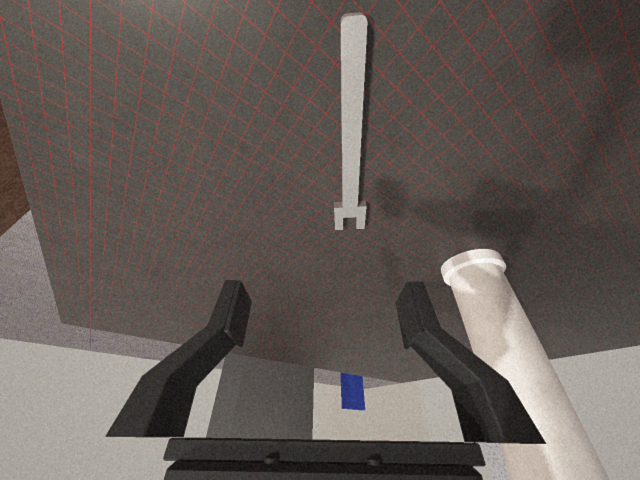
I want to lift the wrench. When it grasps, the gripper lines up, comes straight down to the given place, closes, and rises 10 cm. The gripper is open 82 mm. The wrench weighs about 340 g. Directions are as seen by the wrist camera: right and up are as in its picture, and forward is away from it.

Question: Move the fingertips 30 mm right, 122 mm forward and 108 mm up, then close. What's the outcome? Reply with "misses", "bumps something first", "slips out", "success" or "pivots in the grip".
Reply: success

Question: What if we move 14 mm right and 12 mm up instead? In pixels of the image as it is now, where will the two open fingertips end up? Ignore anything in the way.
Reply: [273, 268] and [426, 269]

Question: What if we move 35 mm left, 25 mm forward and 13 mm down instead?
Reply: [204, 302] and [331, 303]

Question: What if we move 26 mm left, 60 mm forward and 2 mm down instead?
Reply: [236, 277] and [341, 278]

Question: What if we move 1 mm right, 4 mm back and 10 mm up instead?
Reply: [247, 273] and [405, 274]
